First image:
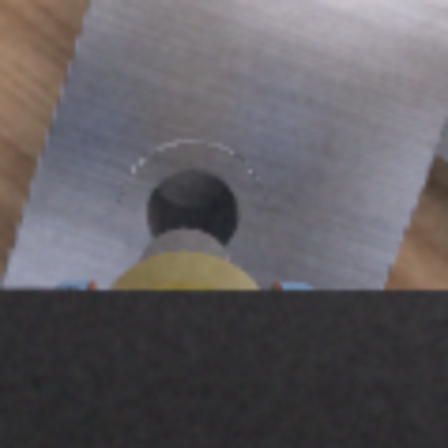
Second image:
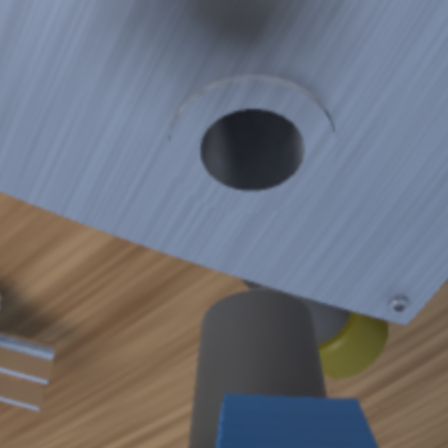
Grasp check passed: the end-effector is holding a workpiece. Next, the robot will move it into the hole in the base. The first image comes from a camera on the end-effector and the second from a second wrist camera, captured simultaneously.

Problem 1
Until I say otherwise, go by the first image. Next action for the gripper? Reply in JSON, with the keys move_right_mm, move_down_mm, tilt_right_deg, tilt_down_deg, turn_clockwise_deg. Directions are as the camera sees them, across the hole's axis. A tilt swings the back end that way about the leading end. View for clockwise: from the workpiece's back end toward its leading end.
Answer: {"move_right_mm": 1.2, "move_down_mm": -0.1, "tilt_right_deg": 0, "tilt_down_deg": 0, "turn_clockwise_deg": 0}
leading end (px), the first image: (184, 274)
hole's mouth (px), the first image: (192, 215)
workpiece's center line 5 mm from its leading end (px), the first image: (184, 286)
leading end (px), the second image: (257, 326)
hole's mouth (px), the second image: (252, 151)
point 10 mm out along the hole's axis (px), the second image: (254, 195)
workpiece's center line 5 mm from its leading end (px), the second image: (258, 359)
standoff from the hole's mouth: 32.5 mm
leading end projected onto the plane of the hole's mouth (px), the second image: (252, 157)
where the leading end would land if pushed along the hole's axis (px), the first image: (185, 215)
